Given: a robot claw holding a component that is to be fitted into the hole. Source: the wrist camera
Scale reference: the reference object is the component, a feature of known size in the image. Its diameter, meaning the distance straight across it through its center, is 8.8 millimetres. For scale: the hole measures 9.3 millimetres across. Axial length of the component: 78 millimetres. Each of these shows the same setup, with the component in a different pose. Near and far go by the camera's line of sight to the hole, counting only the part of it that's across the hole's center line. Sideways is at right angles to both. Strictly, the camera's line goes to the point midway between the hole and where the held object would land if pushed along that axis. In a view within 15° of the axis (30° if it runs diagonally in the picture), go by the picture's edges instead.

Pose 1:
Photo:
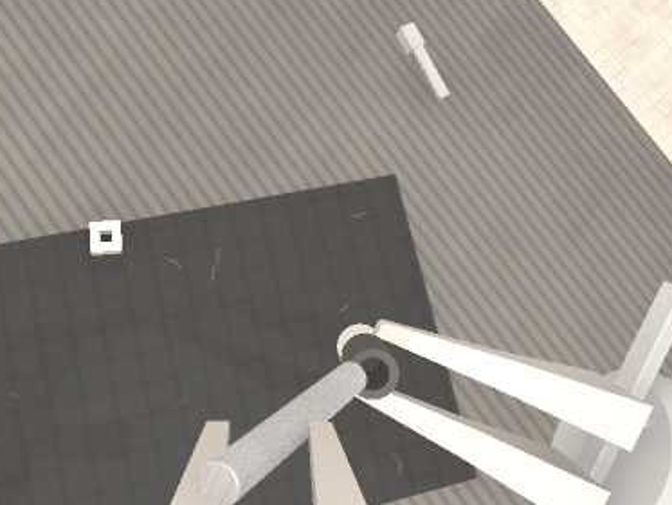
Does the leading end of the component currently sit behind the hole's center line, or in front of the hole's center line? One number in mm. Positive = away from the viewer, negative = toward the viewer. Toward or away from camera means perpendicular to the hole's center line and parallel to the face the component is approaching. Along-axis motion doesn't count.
-4.3
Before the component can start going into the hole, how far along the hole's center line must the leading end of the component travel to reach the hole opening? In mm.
9.3 mm

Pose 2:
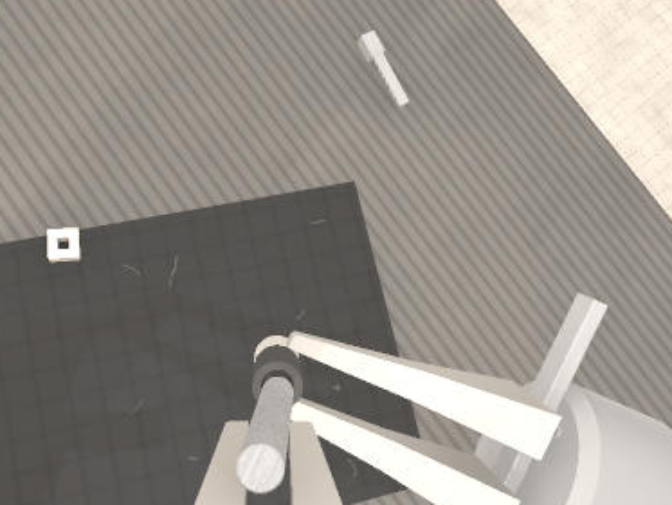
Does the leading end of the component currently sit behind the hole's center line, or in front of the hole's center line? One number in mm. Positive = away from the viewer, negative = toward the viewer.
-1.5
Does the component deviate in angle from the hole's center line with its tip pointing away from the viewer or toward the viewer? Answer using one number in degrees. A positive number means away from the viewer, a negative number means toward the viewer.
6.5
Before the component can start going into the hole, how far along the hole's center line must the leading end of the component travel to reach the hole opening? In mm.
11.3 mm

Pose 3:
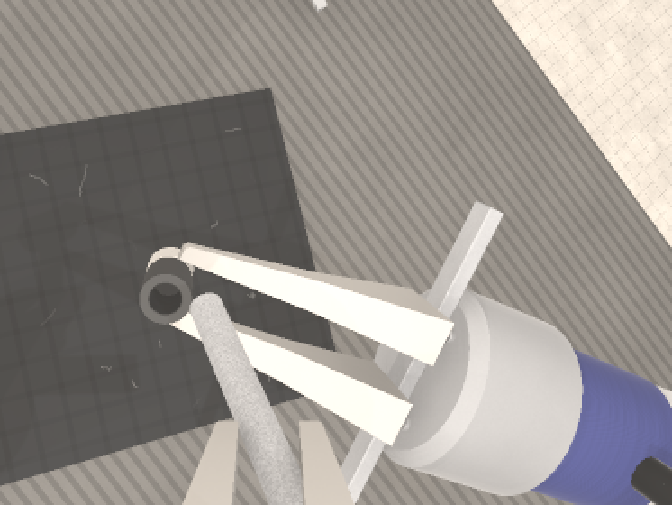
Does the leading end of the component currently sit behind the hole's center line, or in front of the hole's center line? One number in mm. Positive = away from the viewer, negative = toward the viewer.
-3.8
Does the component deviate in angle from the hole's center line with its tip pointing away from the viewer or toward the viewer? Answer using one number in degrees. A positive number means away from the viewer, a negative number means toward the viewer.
-21.8
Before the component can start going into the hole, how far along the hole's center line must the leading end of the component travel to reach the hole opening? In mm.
15.7 mm

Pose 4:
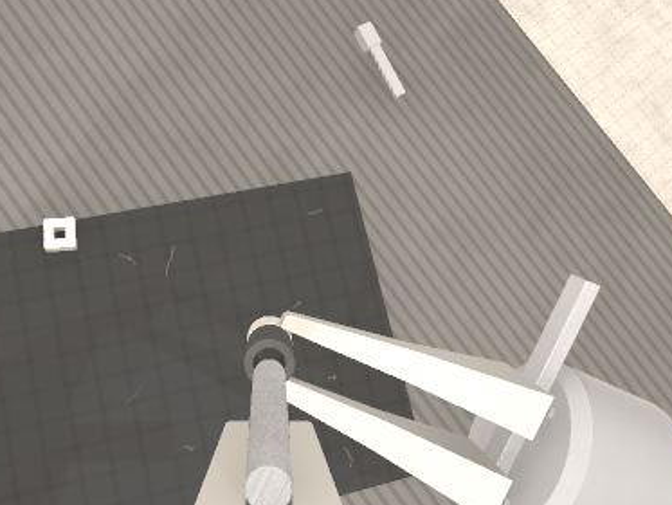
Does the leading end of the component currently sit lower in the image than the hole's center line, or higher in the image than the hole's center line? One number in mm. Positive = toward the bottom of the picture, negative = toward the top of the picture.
0.0
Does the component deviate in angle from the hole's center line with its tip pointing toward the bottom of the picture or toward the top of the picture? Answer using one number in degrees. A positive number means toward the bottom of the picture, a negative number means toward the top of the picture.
0.0
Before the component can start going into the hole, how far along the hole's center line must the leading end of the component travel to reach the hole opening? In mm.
Can't tell exactly from nearly end-on: about 0 to 16 mm. A look from the side would help.

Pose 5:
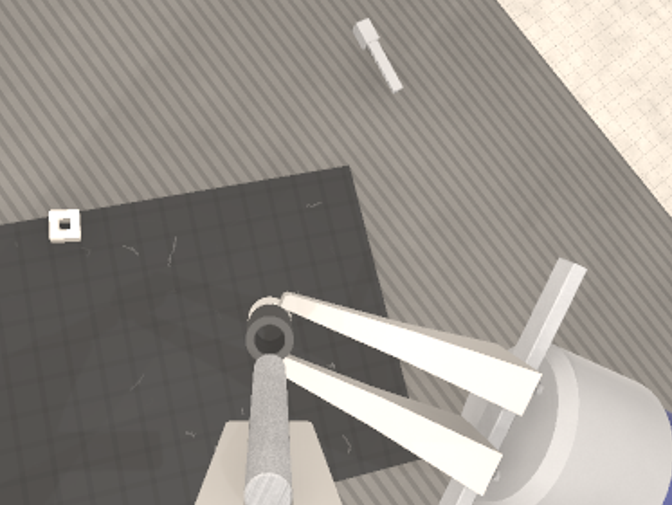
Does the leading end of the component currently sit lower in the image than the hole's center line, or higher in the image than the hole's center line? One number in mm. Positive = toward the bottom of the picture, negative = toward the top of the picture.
2.8
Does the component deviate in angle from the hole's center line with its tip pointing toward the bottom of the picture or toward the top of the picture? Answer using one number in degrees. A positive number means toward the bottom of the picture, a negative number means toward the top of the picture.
-2.0
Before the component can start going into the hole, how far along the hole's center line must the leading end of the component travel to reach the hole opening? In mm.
Can't tell exactly from nearly end-on: about 2 to 28 mm. A look from the side would help.

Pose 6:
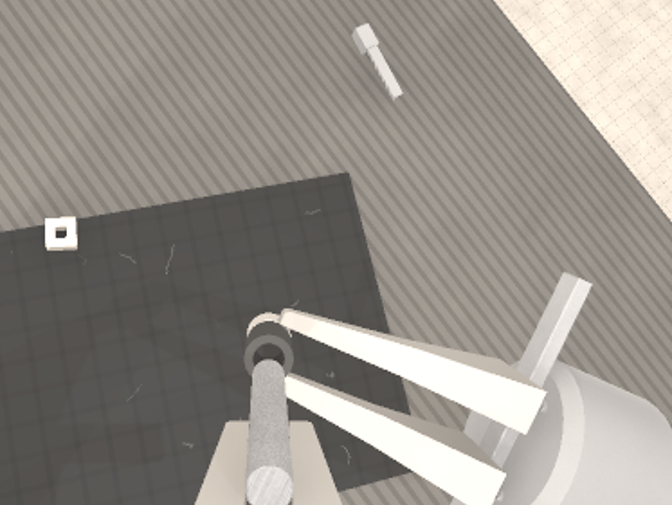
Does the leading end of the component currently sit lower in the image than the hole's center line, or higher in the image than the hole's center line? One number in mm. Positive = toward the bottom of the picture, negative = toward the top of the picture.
0.0
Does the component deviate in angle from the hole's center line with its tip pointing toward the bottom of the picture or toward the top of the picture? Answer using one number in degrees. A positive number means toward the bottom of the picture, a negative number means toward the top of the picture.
0.0
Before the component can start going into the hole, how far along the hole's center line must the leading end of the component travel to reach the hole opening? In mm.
Can't tell exactly from nearly end-on: about 0 to 21 mm. A look from the side would help.

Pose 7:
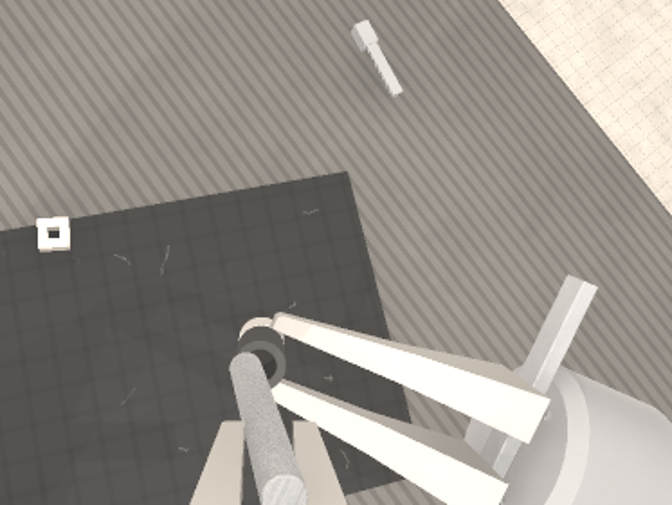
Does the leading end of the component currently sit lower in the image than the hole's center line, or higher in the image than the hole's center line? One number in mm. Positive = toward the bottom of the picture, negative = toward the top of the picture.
-1.7
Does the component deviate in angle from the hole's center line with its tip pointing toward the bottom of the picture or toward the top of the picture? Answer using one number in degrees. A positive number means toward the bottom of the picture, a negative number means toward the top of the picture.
-2.8
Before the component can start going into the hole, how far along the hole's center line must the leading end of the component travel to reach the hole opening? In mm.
Can't tell exactly from nearly end-on: about 0 to 12 mm. A look from the side would help.
